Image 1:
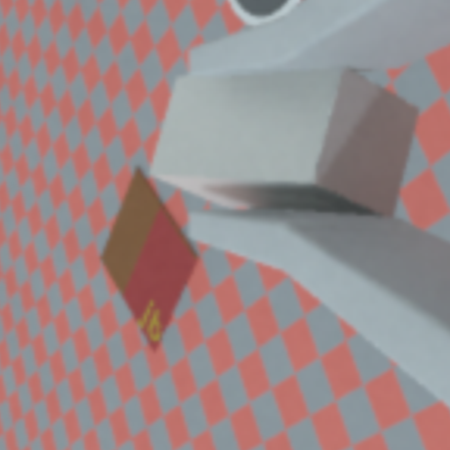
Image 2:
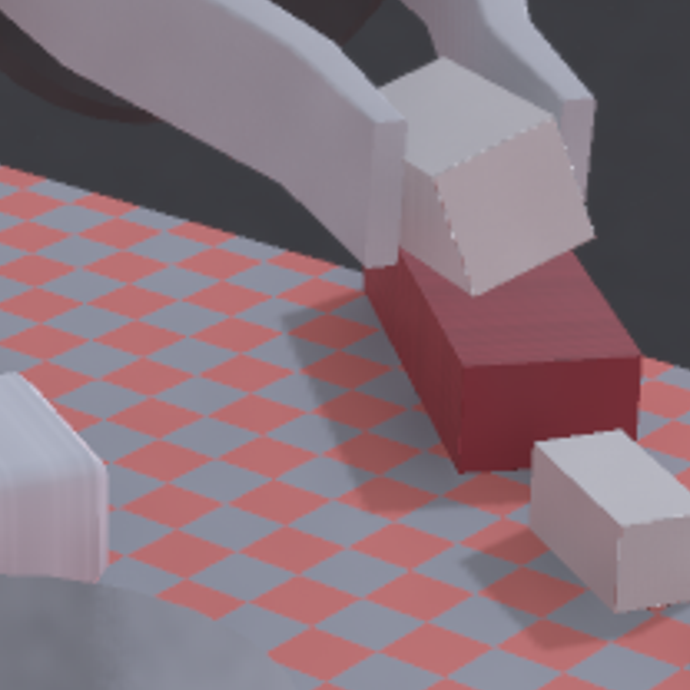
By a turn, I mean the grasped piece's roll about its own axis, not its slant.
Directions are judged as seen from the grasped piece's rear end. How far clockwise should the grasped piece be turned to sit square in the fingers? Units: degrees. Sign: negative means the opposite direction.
-20
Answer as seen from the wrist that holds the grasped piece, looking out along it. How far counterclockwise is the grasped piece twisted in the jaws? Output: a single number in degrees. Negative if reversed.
-20
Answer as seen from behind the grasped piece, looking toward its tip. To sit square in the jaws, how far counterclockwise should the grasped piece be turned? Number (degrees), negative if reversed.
+20
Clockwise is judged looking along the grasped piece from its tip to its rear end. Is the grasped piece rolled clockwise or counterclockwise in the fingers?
Counterclockwise
